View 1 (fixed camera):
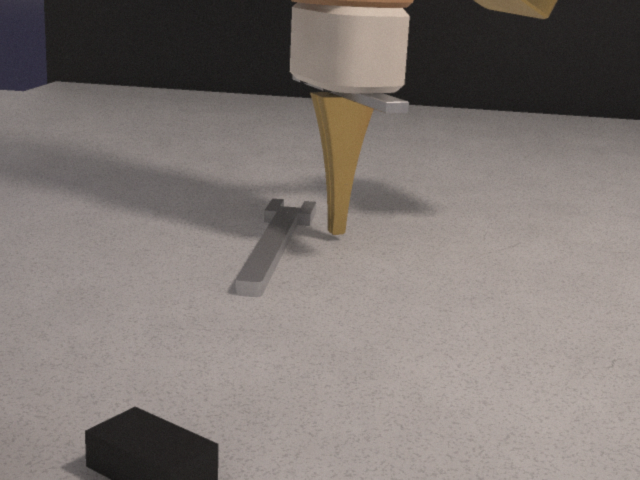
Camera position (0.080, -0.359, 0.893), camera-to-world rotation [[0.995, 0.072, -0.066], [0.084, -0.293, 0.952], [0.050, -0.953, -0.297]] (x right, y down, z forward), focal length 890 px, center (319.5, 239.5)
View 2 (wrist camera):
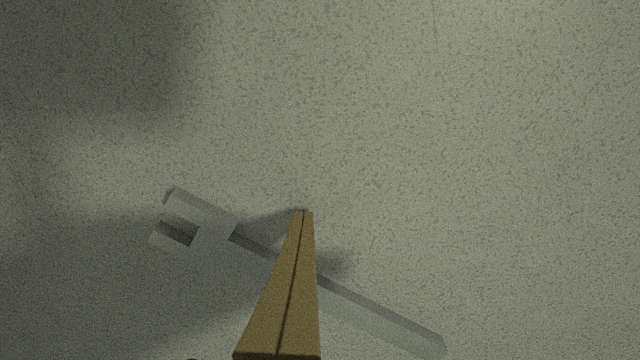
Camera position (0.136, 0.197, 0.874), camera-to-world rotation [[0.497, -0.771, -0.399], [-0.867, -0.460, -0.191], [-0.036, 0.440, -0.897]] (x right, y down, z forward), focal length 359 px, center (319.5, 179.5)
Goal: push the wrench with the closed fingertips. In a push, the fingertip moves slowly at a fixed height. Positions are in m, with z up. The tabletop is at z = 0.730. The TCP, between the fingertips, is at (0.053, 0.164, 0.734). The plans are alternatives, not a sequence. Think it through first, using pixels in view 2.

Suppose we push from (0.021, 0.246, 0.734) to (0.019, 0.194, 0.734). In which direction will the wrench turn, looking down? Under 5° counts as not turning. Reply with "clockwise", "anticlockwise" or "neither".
Center of mass: (300, 282)
Path: (111, 190) to (214, 241)
The line of the push goes through the center of mass.
That leaves almost no lever to turn it.
Answer: neither

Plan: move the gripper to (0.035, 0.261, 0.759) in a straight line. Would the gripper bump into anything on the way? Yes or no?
Path of the gripper's tip: (304, 218) to (41, 174)
Height above the table: 0.004 m to 0.029 m
Nothing is in the way.
Answer: No
